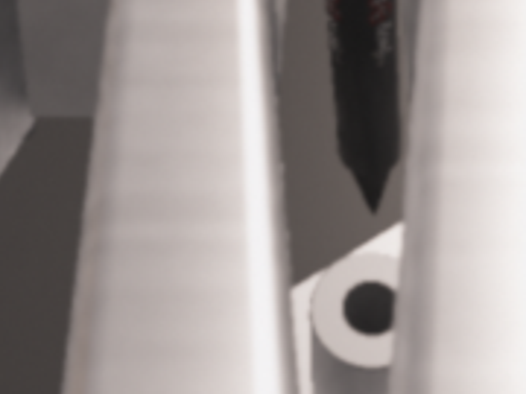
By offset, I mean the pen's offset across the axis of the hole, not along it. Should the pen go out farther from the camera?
No
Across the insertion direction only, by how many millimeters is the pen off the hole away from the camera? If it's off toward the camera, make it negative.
+2.1 mm
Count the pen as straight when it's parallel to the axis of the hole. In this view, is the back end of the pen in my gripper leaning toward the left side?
Yes
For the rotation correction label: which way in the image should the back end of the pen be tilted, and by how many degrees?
Right, 2.8°
